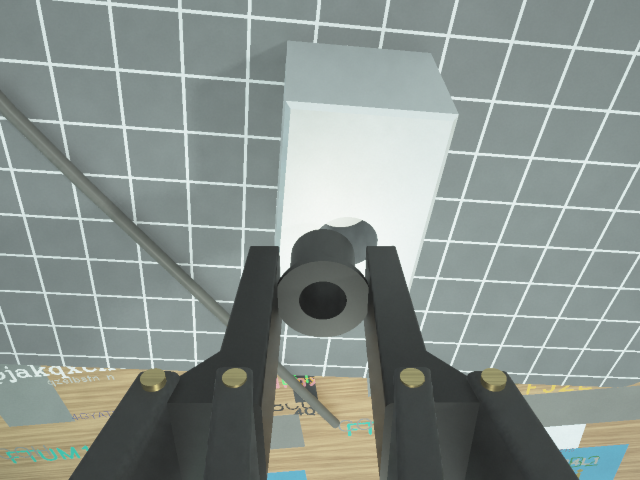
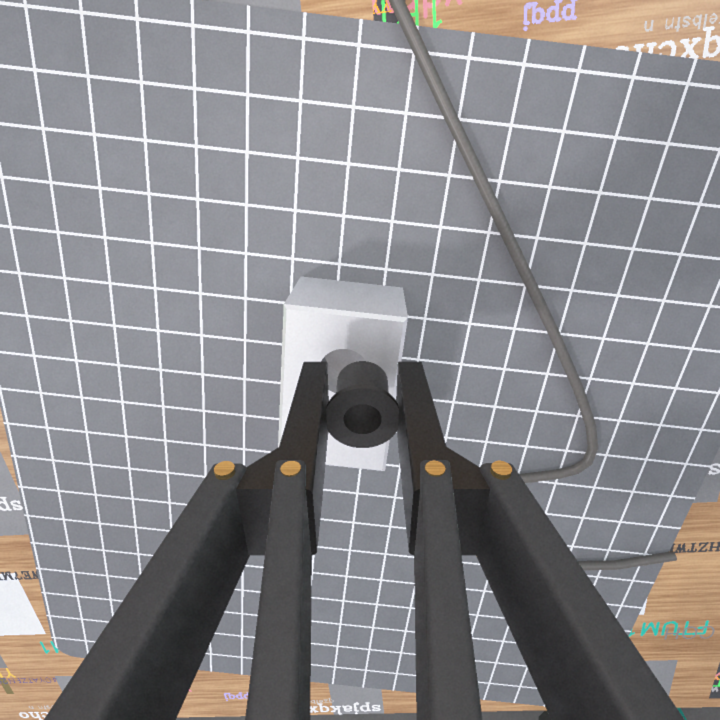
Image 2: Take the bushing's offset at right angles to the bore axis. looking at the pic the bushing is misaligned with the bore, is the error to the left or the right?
to the right
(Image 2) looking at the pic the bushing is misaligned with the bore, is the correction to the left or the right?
to the left
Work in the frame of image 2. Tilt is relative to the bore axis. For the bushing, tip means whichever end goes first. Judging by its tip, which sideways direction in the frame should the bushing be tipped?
Right
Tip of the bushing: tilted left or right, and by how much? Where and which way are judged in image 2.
Left by 2.8°
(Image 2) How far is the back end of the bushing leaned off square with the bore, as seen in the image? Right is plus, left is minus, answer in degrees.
2.8°
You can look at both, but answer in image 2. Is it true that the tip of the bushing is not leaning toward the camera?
No
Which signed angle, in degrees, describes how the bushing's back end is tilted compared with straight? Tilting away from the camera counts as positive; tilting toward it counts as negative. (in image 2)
+7.9°
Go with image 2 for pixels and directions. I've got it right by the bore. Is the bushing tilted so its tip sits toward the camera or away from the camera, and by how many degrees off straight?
Tip toward the camera, 7.9°
